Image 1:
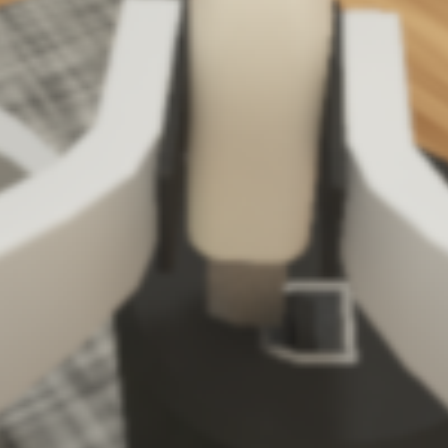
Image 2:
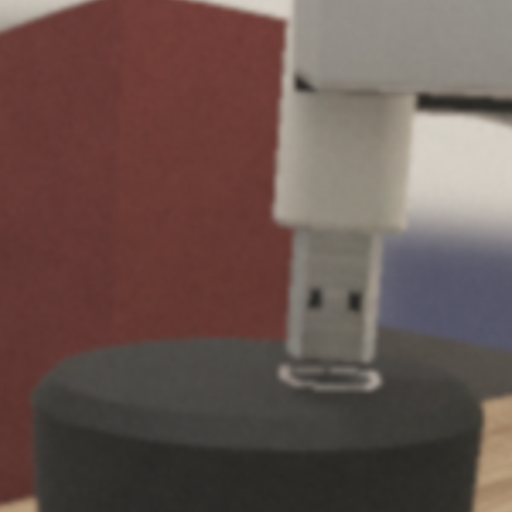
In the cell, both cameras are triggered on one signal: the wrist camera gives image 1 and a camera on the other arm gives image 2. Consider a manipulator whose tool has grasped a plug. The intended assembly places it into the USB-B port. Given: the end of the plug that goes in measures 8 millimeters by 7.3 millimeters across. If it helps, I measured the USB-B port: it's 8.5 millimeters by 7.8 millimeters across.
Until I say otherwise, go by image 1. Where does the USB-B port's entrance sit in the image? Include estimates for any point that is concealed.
(305, 321)
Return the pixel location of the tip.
(245, 294)
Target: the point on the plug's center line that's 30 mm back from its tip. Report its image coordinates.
(257, 69)
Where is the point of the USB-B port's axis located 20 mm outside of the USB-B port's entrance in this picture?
(320, 187)
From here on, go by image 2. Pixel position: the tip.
(329, 356)
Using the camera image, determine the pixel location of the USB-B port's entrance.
(330, 378)
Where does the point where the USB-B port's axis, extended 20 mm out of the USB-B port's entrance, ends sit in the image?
(343, 180)
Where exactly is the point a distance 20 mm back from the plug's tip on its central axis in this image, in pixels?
(345, 142)
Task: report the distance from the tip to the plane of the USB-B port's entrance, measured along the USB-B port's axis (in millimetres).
3 mm
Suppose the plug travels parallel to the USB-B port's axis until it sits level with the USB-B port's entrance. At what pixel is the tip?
(327, 390)
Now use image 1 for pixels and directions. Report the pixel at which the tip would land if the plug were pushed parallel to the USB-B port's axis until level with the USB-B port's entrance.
(244, 314)
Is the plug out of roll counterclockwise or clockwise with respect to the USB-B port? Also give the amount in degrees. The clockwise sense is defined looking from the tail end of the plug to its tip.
clockwise, 2 degrees
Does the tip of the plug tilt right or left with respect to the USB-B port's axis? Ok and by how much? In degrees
0 degrees
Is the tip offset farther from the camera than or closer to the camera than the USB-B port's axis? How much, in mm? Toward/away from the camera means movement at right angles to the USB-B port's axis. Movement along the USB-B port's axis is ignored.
0 mm
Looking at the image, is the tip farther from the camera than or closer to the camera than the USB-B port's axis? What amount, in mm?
0 mm
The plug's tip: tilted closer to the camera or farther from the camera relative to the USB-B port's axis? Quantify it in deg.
0 degrees
